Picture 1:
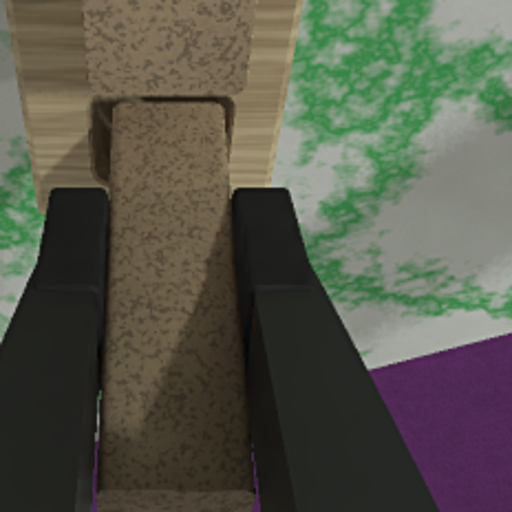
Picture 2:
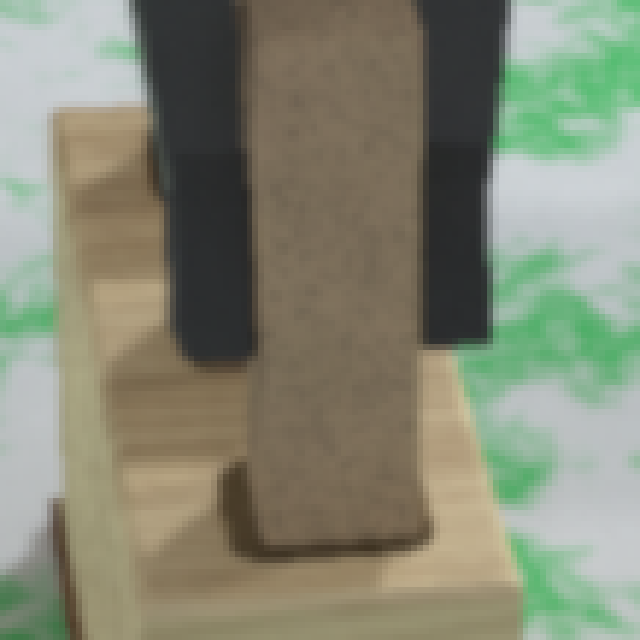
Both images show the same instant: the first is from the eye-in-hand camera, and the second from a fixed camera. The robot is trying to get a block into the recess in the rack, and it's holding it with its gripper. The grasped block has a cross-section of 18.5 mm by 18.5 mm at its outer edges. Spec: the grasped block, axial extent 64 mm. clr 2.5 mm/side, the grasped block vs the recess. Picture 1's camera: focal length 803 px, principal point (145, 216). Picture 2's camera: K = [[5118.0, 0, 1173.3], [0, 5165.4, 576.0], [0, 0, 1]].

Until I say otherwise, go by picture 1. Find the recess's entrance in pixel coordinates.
(160, 141)
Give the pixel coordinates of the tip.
(167, 142)
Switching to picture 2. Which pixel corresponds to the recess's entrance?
(322, 503)
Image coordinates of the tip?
(333, 501)
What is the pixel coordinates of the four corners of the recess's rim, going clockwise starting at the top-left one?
(212, 459), (408, 447), (435, 549), (233, 562)
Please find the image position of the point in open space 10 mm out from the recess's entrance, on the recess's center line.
(322, 430)
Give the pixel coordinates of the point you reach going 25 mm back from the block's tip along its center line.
(332, 315)
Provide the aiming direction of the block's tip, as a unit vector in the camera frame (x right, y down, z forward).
[-0.08, 0.85, 0.52]
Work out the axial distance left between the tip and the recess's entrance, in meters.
0.000
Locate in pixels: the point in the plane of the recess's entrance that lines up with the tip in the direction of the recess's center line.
(333, 502)
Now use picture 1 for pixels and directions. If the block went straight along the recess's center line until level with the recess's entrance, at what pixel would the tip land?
(167, 141)
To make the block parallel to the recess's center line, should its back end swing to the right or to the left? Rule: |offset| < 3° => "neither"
neither
